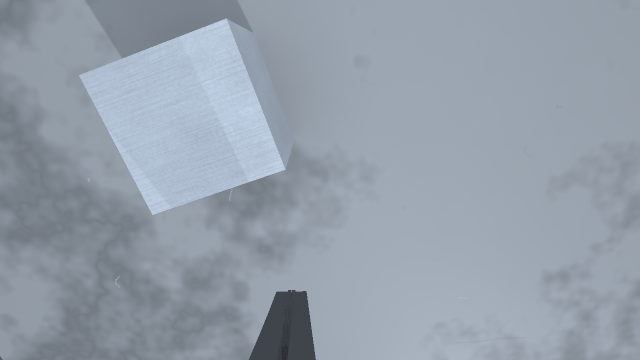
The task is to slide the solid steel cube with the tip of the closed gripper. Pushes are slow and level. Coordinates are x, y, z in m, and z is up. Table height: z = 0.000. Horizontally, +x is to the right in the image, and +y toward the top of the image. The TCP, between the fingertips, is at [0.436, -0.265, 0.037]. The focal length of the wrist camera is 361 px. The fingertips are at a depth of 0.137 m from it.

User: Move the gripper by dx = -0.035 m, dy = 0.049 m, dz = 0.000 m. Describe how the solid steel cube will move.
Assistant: It slides, and turns clockwise by about 20° (seen from above).
